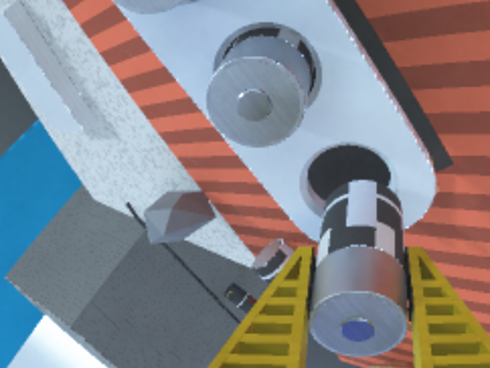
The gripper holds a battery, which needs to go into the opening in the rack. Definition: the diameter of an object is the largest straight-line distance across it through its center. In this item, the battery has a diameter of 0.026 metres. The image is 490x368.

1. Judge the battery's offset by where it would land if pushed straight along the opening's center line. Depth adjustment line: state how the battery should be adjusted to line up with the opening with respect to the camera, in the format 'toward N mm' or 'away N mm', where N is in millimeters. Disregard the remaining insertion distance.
toward 9.1 mm
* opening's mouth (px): (348, 185)
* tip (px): (363, 212)
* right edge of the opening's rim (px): (392, 186)
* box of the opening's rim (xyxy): [305, 148, 391, 220]
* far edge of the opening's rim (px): (348, 220)
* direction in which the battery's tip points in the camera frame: [0.03, -0.63, 0.78]
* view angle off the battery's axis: 36 degrees
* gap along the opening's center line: 2.1 mm
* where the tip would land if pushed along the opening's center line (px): (363, 208)
